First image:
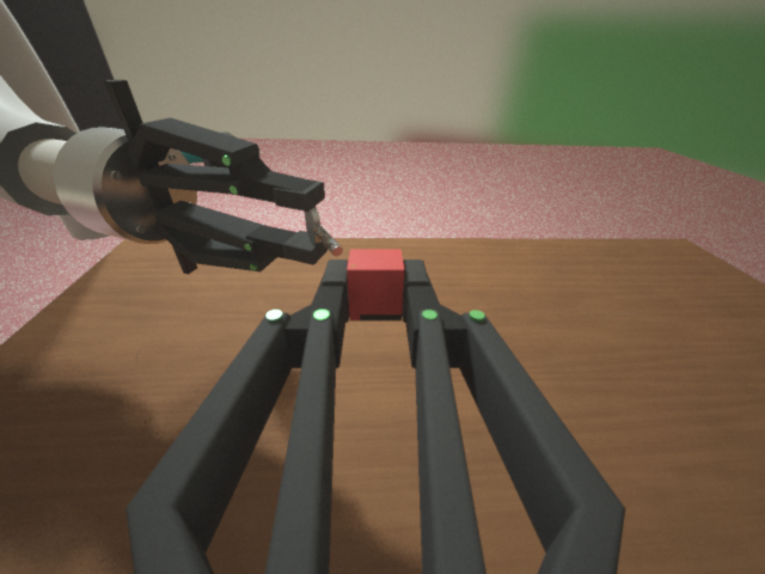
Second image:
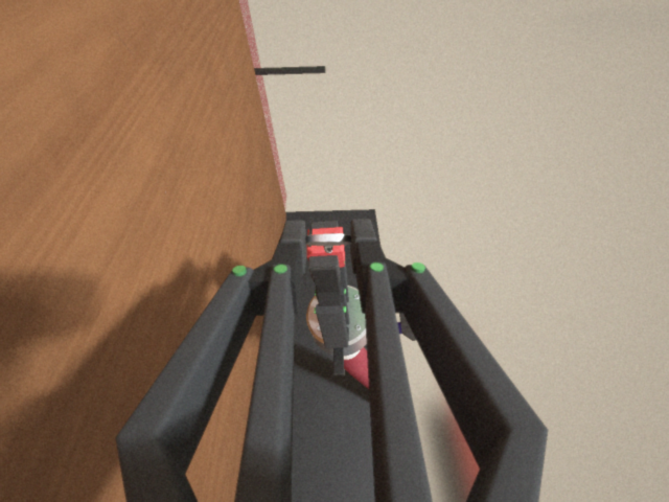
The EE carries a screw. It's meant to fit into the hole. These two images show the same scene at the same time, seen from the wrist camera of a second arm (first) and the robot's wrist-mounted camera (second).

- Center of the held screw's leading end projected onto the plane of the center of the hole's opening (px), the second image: [330, 260]
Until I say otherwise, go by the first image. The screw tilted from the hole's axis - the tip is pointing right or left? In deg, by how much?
31° right
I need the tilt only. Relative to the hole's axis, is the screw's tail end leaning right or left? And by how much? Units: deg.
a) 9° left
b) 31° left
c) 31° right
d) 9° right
b
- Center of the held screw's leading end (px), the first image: [337, 251]
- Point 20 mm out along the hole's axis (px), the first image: [379, 245]
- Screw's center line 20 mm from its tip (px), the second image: [328, 244]
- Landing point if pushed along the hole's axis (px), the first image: [334, 263]
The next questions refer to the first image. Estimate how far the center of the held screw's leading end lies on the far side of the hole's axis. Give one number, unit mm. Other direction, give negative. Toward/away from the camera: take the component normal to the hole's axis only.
2.7
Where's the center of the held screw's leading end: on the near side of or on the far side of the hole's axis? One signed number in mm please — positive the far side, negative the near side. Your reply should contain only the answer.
2.7
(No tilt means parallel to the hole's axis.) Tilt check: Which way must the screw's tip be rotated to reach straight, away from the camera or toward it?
The tip must be rotated 3° toward the camera.
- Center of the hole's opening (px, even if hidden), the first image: [380, 263]
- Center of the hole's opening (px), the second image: [331, 236]
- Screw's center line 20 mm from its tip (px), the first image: [322, 233]
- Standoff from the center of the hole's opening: 12.7 mm
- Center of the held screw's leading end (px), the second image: [328, 248]
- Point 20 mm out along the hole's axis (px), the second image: [327, 216]
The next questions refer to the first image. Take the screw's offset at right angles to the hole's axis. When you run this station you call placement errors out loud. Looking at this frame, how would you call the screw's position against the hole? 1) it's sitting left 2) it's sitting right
1
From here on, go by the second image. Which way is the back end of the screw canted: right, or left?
It's canted right.
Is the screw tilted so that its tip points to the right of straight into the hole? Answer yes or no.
no
